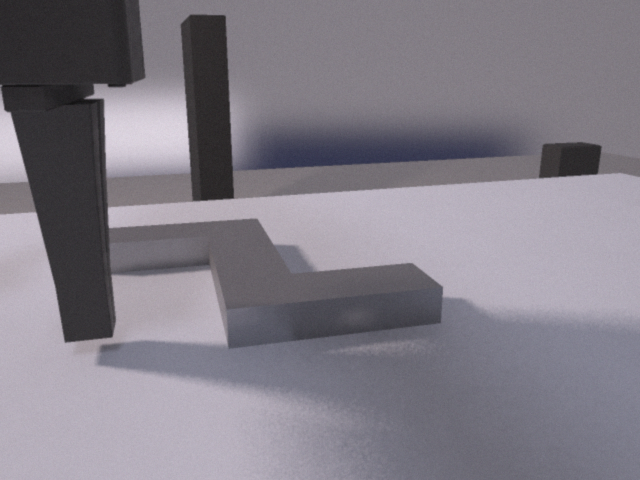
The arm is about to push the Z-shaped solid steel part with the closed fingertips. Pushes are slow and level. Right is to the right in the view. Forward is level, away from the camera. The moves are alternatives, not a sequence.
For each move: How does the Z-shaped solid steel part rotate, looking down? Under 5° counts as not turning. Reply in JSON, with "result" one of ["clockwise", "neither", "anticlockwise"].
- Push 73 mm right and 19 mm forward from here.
{"result": "anticlockwise"}
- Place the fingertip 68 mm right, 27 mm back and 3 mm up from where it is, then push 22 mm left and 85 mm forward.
{"result": "neither"}
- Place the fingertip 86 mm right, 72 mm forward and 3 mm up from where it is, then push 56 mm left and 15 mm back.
{"result": "neither"}
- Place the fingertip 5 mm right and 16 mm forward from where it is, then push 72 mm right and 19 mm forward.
{"result": "anticlockwise"}
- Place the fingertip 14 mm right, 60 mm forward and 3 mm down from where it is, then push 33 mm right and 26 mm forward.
{"result": "clockwise"}
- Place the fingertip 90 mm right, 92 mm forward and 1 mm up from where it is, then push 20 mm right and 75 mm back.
{"result": "clockwise"}
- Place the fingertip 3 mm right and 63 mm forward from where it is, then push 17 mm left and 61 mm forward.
{"result": "clockwise"}
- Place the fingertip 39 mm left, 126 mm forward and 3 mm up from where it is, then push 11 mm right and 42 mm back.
{"result": "anticlockwise"}
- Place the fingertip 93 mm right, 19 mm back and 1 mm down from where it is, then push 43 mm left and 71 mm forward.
{"result": "neither"}
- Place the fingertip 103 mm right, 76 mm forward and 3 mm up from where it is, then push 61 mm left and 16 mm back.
{"result": "neither"}
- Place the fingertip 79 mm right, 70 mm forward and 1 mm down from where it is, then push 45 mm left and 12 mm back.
{"result": "neither"}
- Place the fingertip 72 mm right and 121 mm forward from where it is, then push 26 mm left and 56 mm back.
{"result": "anticlockwise"}
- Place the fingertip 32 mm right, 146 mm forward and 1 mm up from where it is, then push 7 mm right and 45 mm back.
{"result": "neither"}
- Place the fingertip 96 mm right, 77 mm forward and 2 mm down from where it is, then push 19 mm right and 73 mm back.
{"result": "clockwise"}
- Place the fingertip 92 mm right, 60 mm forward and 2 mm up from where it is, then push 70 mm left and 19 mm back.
{"result": "clockwise"}
